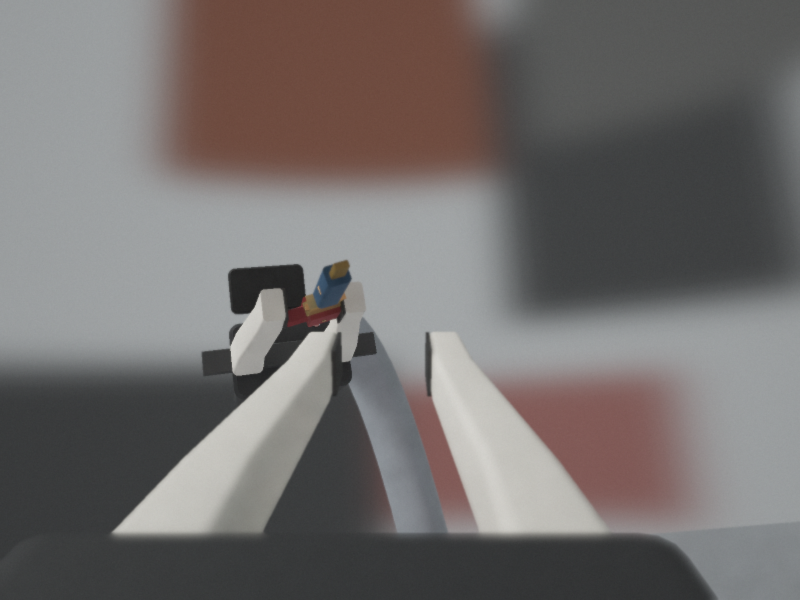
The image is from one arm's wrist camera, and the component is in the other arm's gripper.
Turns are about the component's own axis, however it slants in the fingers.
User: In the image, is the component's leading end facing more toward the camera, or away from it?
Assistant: toward
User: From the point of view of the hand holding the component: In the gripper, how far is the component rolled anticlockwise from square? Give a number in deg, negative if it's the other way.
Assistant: -11
